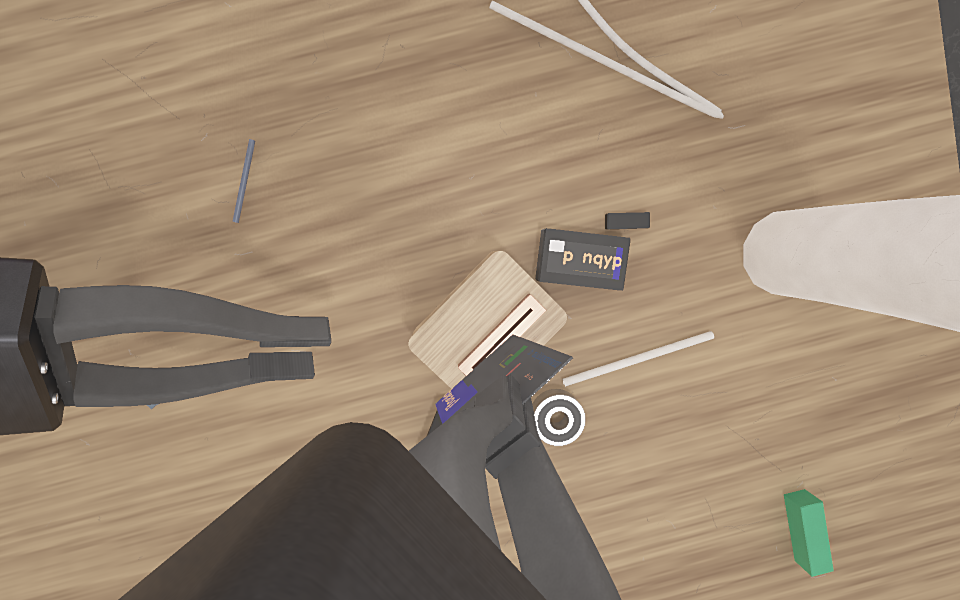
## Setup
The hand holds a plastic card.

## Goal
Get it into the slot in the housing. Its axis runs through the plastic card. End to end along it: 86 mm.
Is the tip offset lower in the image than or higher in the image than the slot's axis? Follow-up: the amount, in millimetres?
Lower, 3.0 mm
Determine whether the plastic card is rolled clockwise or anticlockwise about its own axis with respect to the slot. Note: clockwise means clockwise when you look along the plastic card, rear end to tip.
Clockwise
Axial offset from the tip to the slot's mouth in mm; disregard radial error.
Can't tell exactly from nearly end-on: probably 40 to 73 mm. A look from the side would help.
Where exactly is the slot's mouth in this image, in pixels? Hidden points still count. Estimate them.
[502, 339]
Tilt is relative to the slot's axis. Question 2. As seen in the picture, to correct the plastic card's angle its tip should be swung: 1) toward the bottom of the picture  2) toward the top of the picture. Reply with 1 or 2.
2
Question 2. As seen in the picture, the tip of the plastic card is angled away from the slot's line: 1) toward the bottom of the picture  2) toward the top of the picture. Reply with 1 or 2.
1
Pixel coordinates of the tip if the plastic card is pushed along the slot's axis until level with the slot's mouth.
[471, 343]
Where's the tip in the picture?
[474, 369]
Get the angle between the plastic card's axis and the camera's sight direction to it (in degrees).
13 degrees
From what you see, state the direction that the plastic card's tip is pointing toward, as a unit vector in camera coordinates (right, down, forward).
[-0.18, -0.03, 0.98]
